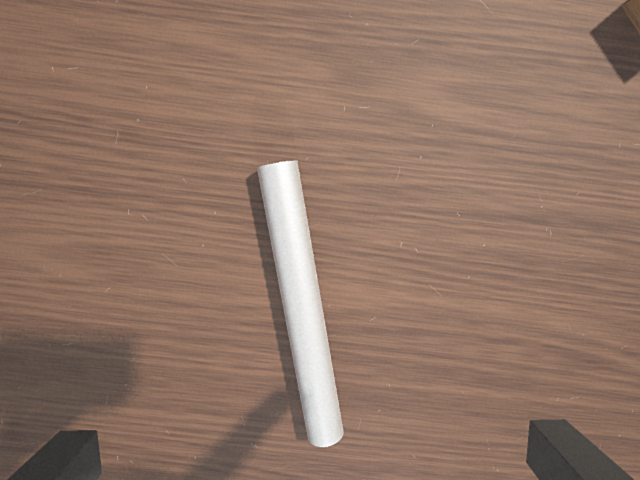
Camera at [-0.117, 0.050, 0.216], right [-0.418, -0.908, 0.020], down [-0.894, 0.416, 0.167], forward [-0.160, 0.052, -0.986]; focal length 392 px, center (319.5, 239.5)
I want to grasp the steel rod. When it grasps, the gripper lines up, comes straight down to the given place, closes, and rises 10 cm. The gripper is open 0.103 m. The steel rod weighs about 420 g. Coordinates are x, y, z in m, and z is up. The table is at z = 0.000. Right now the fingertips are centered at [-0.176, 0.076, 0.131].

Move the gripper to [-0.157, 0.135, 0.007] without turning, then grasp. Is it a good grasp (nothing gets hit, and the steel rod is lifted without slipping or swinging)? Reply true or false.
false

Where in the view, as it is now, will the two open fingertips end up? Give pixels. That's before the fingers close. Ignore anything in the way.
[108, 309] and [296, 305]

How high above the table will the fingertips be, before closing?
0.007 m

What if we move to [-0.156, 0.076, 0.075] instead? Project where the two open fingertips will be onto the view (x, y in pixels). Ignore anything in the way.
[154, 302] and [430, 297]

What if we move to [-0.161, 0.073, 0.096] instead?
[144, 332] and [463, 326]

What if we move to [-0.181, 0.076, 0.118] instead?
[134, 436] and [509, 427]
